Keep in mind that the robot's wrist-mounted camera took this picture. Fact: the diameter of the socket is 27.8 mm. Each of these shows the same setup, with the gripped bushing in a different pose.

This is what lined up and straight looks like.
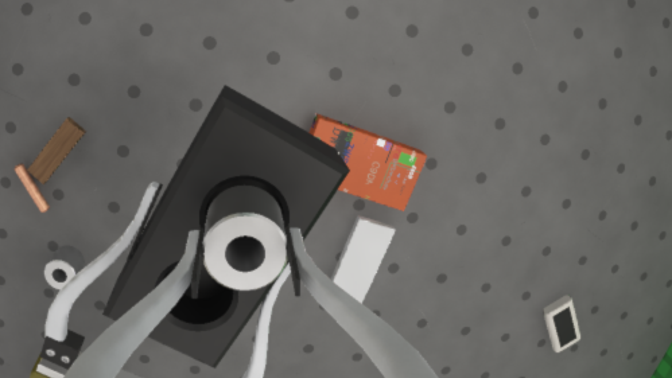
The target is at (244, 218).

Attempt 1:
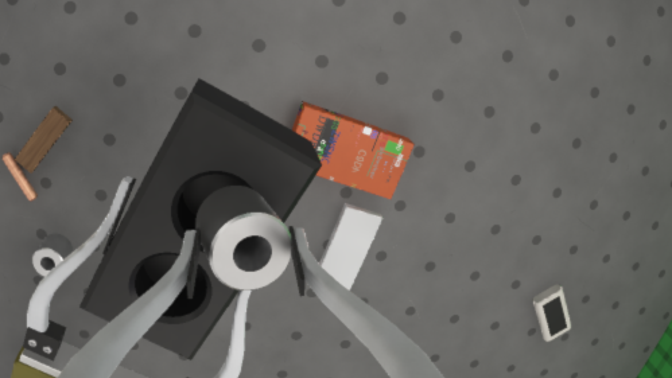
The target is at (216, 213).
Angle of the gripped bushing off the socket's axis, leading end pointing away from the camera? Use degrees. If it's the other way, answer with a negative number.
2.6
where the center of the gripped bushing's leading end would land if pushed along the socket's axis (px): (233, 217)
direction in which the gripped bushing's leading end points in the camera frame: [-0.23, -0.36, 0.91]

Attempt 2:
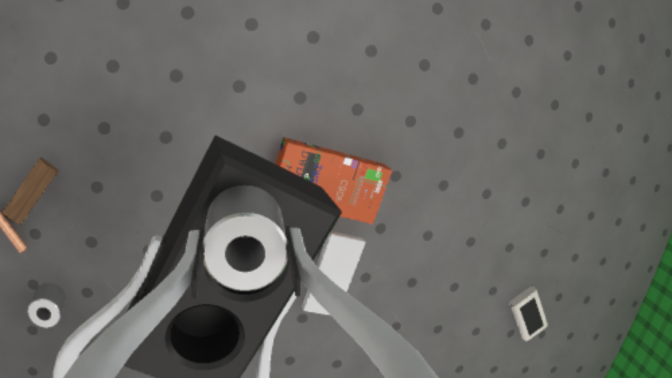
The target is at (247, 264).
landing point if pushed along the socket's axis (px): (242, 214)
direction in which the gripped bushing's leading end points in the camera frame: [0.01, -0.36, 0.93]

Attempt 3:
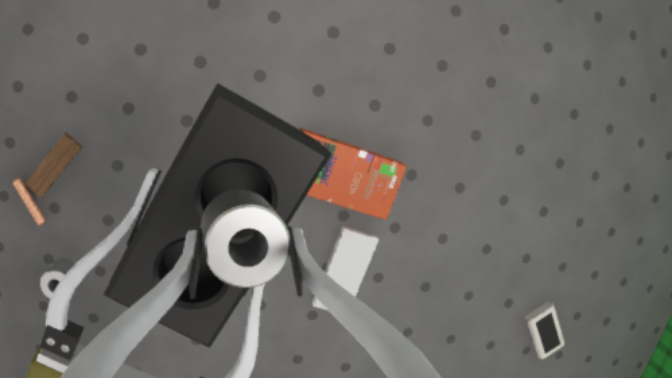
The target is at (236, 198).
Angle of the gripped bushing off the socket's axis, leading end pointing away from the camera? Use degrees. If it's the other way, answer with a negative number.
3.6
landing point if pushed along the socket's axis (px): (237, 209)
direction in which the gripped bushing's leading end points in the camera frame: [-0.11, -0.22, 0.97]

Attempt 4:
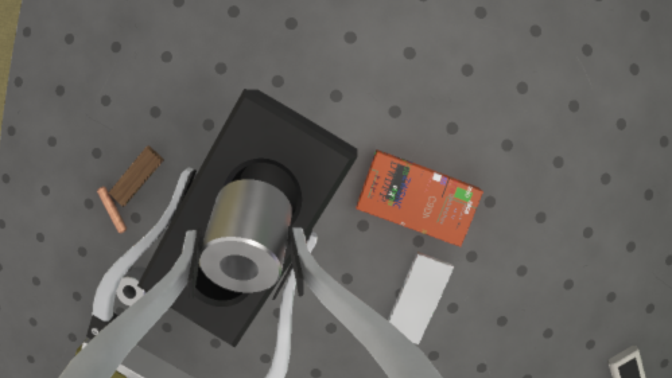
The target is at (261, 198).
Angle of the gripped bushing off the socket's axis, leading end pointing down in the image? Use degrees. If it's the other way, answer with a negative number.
-31.6
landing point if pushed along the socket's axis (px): (266, 193)
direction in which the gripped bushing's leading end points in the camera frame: [0.19, -0.70, 0.69]

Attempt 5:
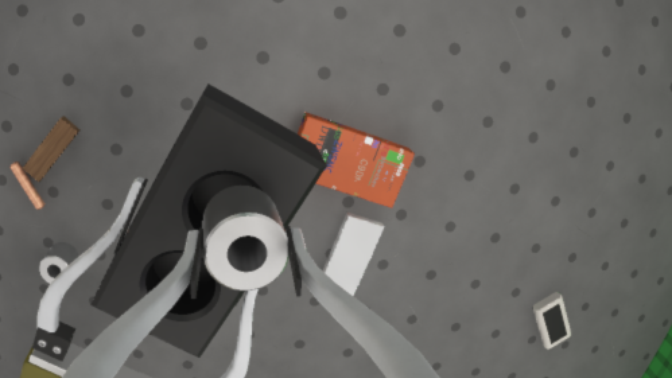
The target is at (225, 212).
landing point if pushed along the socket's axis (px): (240, 210)
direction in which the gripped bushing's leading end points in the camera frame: [-0.06, -0.36, 0.93]

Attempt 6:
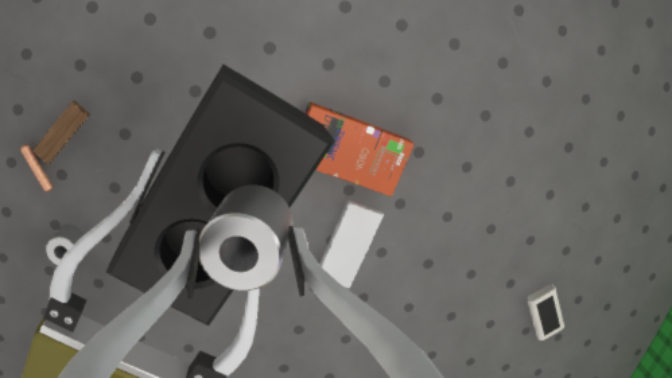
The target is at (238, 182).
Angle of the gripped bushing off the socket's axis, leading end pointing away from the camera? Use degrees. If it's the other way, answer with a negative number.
-0.6
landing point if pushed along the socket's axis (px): (253, 196)
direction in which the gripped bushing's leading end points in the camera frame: [0.22, -0.37, 0.90]
